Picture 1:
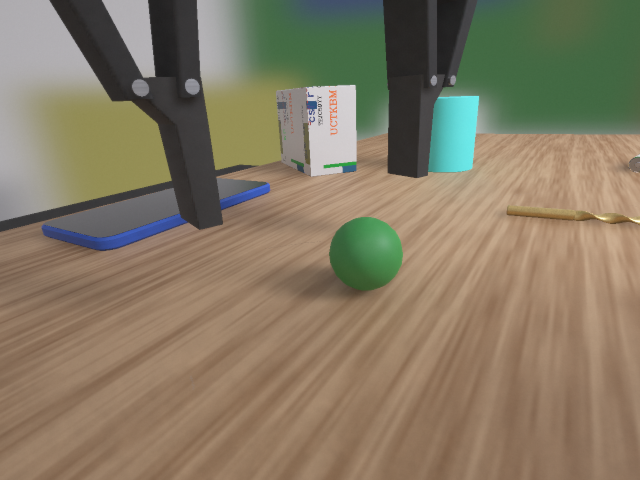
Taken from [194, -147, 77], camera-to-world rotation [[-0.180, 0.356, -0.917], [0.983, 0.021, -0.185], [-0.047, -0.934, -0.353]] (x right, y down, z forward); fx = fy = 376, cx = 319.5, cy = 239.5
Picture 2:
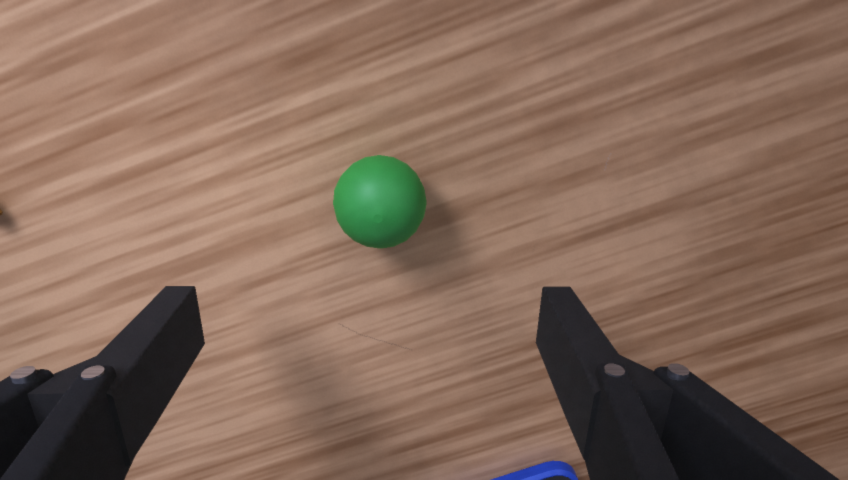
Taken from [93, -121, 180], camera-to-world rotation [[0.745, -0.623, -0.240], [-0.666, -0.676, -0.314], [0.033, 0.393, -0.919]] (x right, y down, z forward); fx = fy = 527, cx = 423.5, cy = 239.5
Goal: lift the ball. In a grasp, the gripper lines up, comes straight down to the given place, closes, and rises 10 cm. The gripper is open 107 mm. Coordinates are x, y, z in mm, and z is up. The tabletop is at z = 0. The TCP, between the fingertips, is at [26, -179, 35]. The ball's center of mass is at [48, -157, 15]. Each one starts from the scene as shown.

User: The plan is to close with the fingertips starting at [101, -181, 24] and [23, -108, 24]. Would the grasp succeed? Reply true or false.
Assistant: false

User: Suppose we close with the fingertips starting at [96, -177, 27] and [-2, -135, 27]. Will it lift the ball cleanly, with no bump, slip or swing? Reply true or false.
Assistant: false

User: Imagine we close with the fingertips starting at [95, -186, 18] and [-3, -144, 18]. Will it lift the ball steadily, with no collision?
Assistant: Yes.

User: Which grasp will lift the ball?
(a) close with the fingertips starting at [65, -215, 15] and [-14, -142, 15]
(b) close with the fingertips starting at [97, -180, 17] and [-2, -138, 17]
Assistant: (b)

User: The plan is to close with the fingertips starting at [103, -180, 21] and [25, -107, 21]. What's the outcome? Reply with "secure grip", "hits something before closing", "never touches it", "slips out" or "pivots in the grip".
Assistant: slips out

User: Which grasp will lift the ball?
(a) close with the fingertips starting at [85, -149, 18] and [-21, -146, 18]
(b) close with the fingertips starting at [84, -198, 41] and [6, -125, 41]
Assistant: (a)
